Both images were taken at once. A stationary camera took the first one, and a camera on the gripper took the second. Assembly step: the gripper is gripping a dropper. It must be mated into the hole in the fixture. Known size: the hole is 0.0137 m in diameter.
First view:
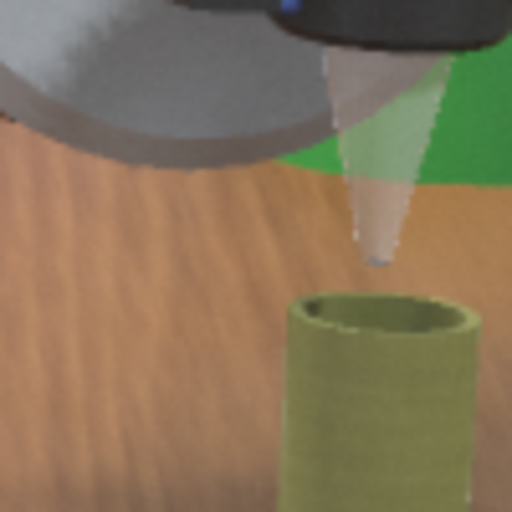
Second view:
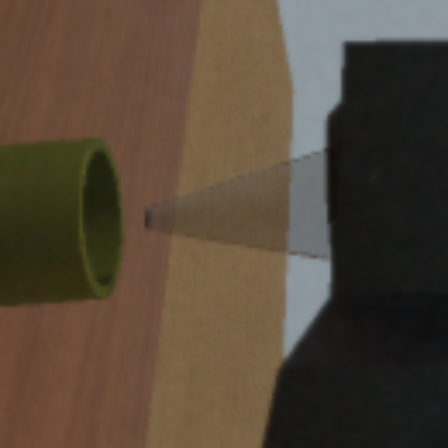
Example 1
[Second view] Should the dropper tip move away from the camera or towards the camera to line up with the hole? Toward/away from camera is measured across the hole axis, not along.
Towards
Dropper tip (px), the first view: [375, 262]
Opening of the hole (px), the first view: [384, 312]
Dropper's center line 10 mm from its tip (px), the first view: [382, 142]
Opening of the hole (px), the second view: [102, 217]
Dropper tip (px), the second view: [147, 218]
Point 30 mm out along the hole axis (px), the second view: [399, 194]
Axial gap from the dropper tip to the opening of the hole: 4 mm
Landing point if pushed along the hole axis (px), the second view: [105, 222]
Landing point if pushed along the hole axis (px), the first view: [372, 312]
